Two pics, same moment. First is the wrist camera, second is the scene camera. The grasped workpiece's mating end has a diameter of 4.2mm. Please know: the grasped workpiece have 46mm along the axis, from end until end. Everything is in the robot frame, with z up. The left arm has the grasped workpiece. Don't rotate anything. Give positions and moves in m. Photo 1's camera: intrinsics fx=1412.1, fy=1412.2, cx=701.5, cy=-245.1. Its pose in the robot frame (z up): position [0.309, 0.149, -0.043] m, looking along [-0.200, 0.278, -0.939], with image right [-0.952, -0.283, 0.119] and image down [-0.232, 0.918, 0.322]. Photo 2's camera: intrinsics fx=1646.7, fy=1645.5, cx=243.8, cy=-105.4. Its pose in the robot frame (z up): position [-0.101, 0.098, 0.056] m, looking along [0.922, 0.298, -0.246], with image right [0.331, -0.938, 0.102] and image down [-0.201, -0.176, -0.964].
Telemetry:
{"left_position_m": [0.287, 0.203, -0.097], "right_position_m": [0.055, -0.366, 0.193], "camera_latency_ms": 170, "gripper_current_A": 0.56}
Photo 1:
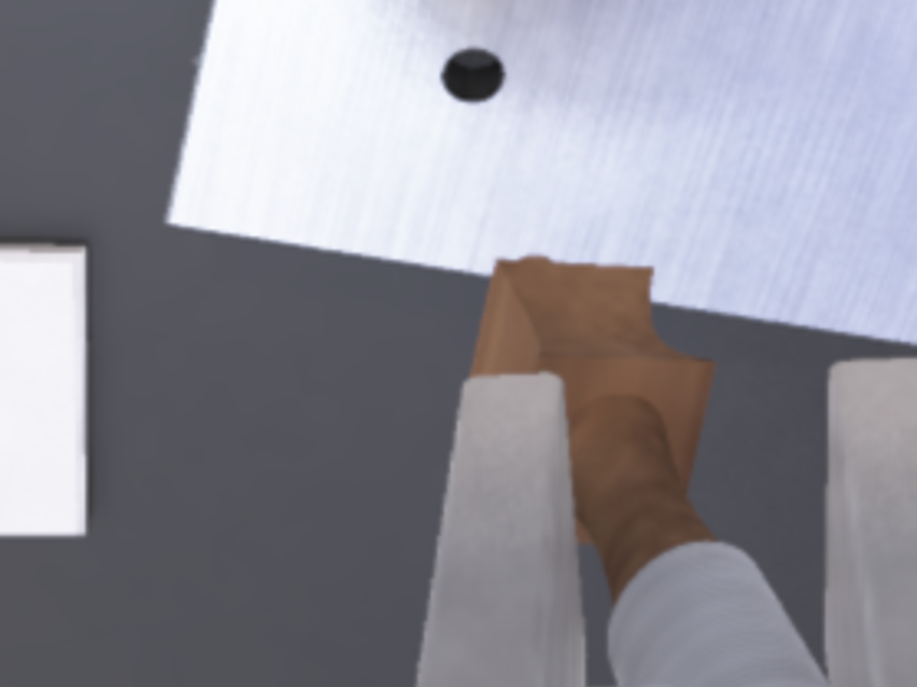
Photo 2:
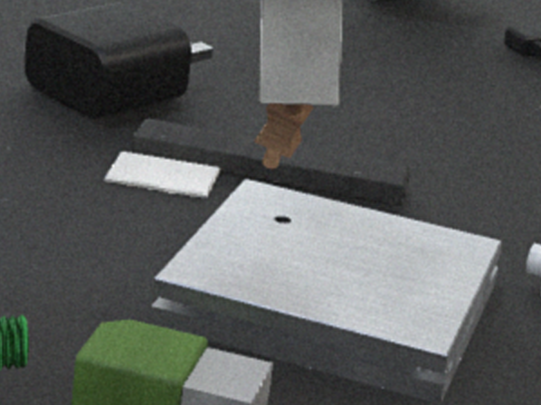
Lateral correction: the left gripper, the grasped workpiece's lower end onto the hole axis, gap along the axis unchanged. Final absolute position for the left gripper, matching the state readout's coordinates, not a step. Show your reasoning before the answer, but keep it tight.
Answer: Now at [0.287, 0.203, -0.097]
Move by [0.005, -0.004, 0.000]
x: 0.287 + 0.005 = 0.292
y: 0.203 - 0.004 = 0.199
z: -0.097 + 0.000 = -0.097
Answer: [0.292, 0.199, -0.097]
